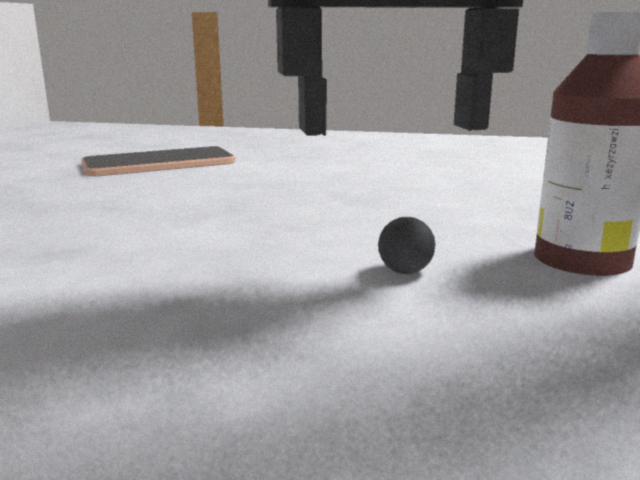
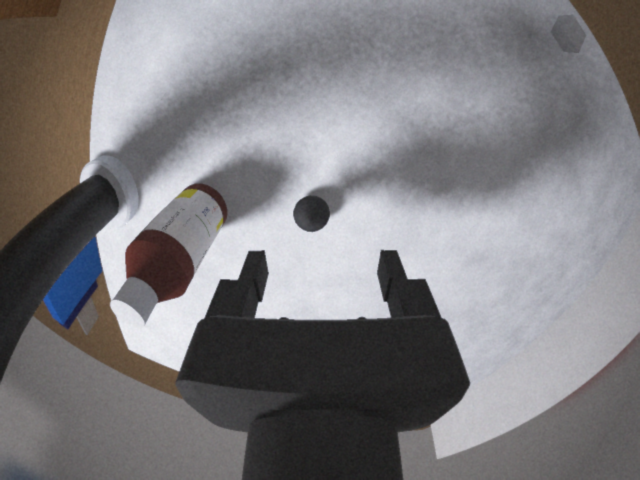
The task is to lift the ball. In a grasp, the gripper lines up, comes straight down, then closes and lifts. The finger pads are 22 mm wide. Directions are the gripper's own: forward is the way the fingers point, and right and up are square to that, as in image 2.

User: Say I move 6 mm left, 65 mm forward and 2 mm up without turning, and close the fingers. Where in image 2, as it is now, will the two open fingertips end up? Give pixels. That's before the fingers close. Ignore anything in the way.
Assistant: (272, 215) and (358, 214)

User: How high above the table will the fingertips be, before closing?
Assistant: 20 mm

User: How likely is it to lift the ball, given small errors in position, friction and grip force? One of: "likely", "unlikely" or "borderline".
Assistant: likely
